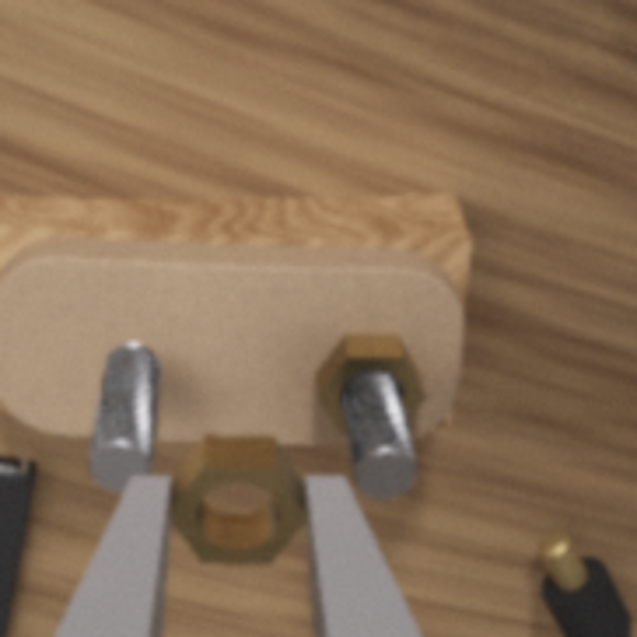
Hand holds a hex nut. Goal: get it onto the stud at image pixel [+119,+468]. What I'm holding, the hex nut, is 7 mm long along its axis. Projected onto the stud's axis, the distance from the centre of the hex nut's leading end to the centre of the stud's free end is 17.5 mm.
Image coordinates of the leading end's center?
[237, 483]
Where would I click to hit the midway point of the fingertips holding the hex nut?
[237, 496]
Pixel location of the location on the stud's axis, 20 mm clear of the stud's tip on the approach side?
[107, 566]
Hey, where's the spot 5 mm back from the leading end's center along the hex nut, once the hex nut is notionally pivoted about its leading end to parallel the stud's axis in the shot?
[238, 509]
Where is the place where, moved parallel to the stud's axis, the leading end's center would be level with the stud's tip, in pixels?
[237, 401]
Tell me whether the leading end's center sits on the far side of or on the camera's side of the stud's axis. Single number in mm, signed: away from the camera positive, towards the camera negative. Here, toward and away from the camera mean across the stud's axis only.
-11
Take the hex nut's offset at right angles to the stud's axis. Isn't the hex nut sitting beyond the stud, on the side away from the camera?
No
